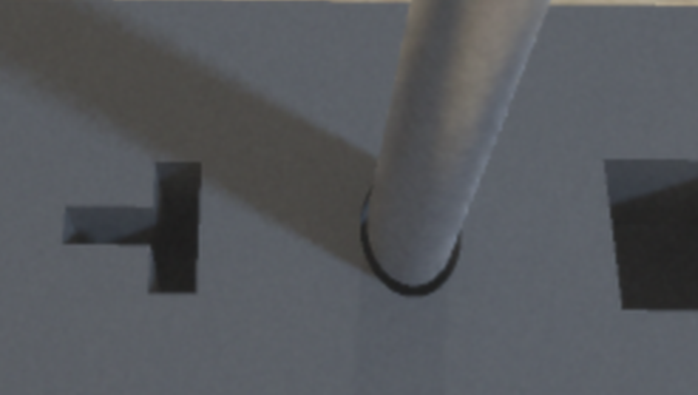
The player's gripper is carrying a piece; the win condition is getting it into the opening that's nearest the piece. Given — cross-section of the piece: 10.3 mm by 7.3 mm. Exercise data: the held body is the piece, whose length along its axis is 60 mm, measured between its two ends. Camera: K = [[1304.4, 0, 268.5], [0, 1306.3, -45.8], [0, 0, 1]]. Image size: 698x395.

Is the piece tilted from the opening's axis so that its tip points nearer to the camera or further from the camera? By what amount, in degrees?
0°
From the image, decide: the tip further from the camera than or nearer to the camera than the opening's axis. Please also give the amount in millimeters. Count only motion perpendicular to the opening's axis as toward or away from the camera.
1 mm nearer
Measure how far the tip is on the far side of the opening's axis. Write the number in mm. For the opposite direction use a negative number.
-1
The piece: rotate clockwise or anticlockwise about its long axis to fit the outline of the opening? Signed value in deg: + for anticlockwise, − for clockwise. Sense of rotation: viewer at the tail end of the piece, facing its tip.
0
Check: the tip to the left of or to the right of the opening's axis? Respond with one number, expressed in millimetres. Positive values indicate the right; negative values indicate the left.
0
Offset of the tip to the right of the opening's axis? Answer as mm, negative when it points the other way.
0
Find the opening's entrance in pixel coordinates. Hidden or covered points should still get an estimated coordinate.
[410, 229]
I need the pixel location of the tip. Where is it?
[410, 224]
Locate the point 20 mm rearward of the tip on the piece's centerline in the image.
[438, 130]
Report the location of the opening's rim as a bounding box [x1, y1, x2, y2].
[360, 165, 461, 296]
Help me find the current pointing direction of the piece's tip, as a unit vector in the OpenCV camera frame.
[0.00, 0.51, 0.86]
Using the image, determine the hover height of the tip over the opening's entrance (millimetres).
3
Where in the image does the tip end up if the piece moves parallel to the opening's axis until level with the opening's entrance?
[407, 234]
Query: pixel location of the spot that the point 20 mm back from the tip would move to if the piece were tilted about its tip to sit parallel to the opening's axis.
[438, 133]
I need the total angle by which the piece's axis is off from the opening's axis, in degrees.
0
